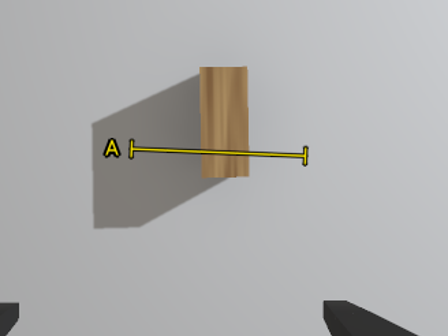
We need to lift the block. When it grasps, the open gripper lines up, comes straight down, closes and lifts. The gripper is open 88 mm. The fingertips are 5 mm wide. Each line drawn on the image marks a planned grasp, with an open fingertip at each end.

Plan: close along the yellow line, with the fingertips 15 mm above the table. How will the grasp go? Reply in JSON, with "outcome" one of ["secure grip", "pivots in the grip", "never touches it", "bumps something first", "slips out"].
{"outcome": "secure grip"}
